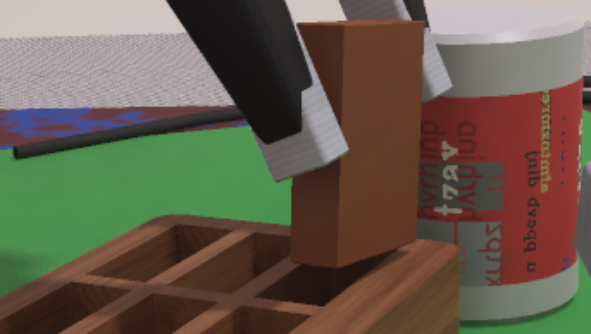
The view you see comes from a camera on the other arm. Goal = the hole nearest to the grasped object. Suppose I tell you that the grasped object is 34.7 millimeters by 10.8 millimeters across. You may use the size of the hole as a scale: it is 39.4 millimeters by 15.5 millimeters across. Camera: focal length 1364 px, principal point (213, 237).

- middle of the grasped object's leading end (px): (355, 252)
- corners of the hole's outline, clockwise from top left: (253, 297), (334, 241), (399, 248), (323, 306)
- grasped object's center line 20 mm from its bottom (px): (358, 156)
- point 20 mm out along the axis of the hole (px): (326, 179)
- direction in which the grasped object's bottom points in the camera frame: [-0.01, 0.98, 0.19]
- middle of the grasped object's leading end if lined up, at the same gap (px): (328, 251)
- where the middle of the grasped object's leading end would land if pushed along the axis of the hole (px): (355, 272)
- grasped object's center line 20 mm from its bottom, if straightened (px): (352, 158)
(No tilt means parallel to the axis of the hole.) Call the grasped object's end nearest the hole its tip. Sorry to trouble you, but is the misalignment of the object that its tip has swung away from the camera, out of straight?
No
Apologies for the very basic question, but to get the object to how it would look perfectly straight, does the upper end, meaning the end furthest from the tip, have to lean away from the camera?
No
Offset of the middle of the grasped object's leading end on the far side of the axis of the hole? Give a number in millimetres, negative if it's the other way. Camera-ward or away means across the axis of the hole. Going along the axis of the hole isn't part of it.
-1
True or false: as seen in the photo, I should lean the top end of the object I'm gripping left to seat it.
True
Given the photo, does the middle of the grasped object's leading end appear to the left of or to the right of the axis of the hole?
right
